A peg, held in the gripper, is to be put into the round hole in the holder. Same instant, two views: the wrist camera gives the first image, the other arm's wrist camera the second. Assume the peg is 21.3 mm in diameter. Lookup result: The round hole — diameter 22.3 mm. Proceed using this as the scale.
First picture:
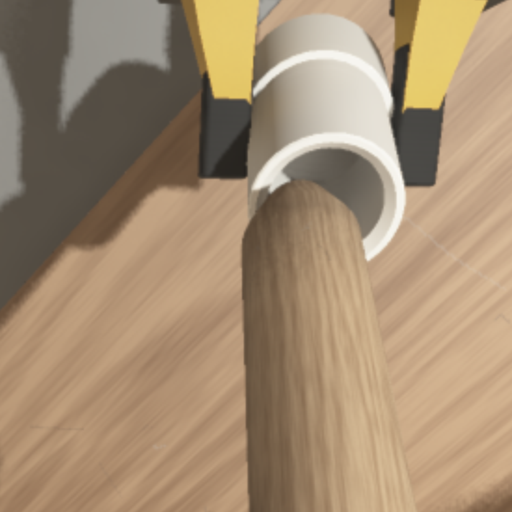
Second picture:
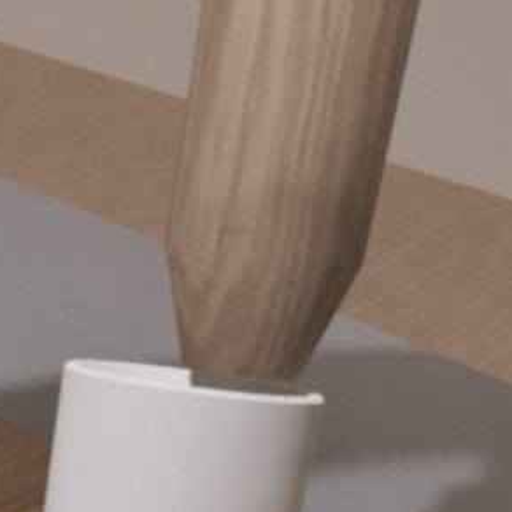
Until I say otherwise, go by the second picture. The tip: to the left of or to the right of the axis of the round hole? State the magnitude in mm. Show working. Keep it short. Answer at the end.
Tip at [239, 370], round hole at [191, 378]
Gap along the axis ≈ 1.5 mm
Pushed straight in, it lands at [237, 383]
Its miss has a component of 45.5 px to the right
Scale that way ≈ 8.92 px/mm
Offset = 45.5 / 8.92 = 5.1 mm
=> Right, 5.1 mm
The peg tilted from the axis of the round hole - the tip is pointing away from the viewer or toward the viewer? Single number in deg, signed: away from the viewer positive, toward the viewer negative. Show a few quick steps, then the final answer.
If it were straight, the peg would be seen about 87° from end-on
It's seen about 85° from end-on
Its tail end leans 87 - 85 = 2° toward the viewer, so its tip points away from the viewer
=> 2
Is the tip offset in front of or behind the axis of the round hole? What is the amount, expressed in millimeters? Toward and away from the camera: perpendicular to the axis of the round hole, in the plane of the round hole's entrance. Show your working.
The second picture: tip at [239, 370], round hole at [191, 378]
The first picture: tip at [297, 213], round hole at [325, 209]
Let g be the gap along the axis, d the offset away from the second picture's camera, and s the offset to the right in the second picture
s ≈ 5.1 mm
In the second picture it looks 1.6 mm out along the axis: 1.0 g + 0.07 d = 1.6
In the first picture it looks -0.3 mm out along the axis: 0.5 g + 0.74 d - 0.45 s = -0.3
Solving: g = 1.5 mm, d = 1.7 mm
=> Behind, 1.7 mm
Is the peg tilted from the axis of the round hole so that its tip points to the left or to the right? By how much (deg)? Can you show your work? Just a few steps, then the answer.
Tip at [239, 370]
30 mm back along its center line: [292, 84]
If it were straight, that would be at [292, 87]
The difference has a component of 0.3 px to the left
At about 9.77 px/mm, that's 0.3 / 9.77 = 0.0 mm
Its tail end leans asin(0.0 / 30) = 0° that way
=> 0°
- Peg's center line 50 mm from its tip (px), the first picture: [315, 372]
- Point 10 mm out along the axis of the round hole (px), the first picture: [328, 237]
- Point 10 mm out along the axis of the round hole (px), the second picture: [207, 288]
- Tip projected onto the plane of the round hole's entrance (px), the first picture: [296, 208]
